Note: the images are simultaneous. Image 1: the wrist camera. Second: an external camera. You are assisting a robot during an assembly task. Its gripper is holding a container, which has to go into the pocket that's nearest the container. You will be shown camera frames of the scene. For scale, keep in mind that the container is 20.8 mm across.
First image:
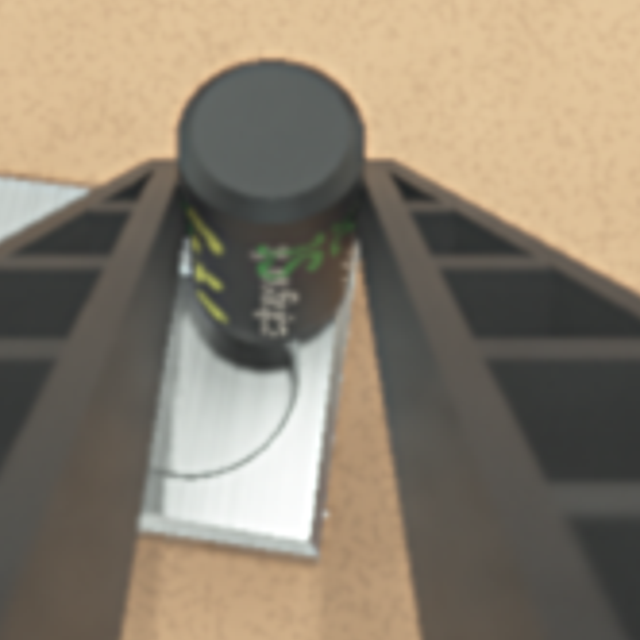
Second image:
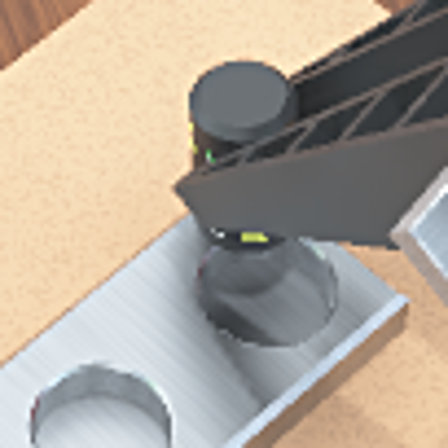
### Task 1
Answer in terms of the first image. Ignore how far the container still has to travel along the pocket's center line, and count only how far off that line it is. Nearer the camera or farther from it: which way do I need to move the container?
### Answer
Nearer the camera.
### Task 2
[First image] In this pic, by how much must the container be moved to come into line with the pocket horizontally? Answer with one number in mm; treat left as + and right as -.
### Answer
+12.3 mm
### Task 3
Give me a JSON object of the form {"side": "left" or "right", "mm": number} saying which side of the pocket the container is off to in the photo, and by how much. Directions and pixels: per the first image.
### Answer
{"side": "right", "mm": 12.3}
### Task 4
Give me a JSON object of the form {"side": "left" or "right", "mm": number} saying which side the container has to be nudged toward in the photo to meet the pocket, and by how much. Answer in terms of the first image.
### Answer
{"side": "left", "mm": 12.3}
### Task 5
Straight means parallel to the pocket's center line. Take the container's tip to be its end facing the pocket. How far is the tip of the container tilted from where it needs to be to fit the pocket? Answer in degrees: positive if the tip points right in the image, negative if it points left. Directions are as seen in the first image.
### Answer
-3°
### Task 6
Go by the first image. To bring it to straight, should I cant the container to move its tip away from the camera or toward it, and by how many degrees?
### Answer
Tip away from the camera, 6°
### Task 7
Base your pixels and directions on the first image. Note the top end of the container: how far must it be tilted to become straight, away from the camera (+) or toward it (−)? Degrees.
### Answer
-6°
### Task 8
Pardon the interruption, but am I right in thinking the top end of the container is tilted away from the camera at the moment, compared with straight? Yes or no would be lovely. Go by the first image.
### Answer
Yes
